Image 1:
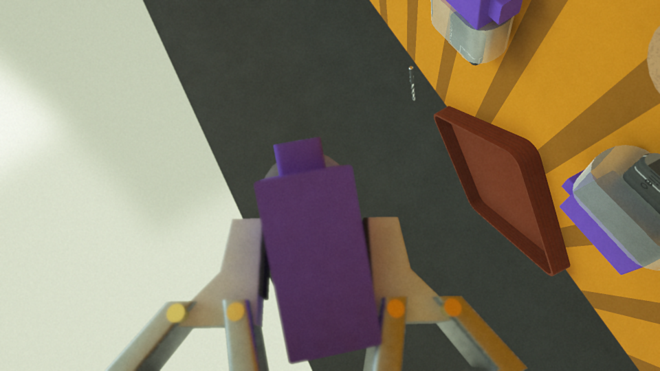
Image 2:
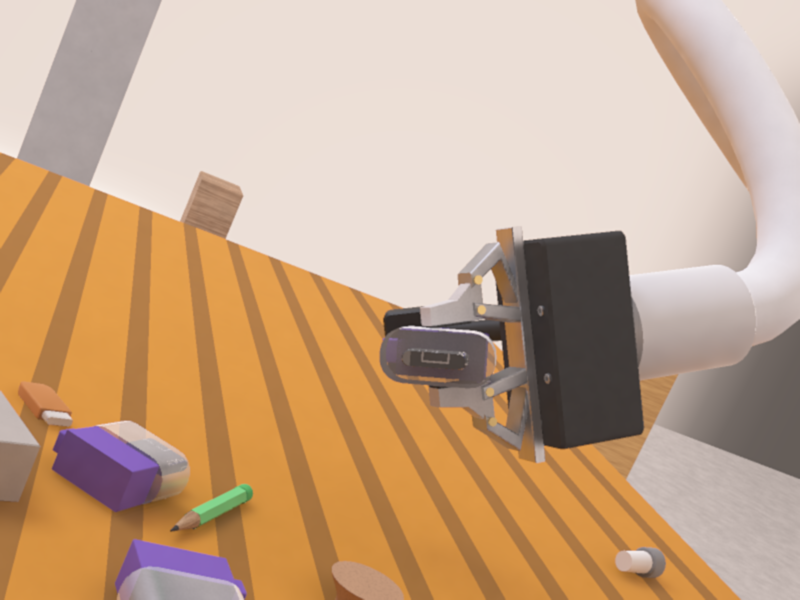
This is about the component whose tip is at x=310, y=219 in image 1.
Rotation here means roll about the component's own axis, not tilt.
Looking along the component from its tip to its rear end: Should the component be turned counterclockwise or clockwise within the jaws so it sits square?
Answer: Counterclockwise
